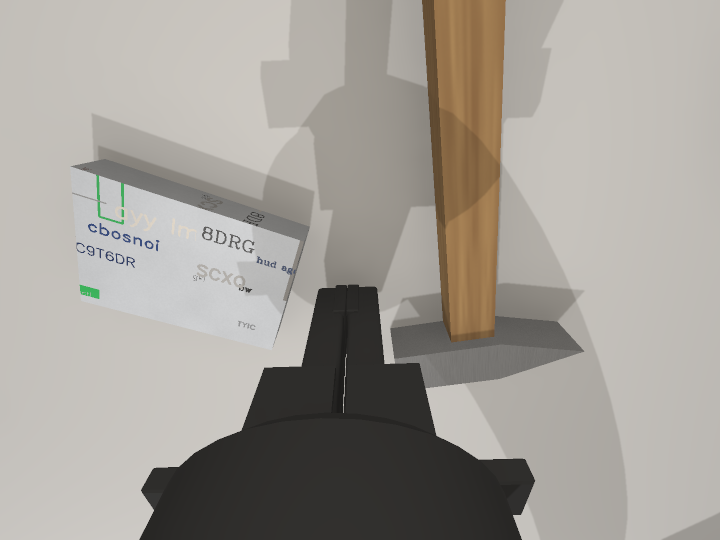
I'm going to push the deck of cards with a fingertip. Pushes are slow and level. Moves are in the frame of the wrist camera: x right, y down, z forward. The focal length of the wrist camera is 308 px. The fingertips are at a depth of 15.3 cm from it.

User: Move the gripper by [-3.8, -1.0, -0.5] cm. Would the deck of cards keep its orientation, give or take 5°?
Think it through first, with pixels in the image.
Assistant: The push goes from [348, 305] to [270, 286].
In the image, it goes mostly left.
The center of mass is at [196, 263]. Projected to the push's height, it's at [193, 266].
The push's line passes through the center of mass.
Pushing left, through the center of mass, slides it with almost no turn.
Answer: Yes.

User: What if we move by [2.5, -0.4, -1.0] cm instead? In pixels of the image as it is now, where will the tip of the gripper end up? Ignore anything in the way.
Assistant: [402, 299]
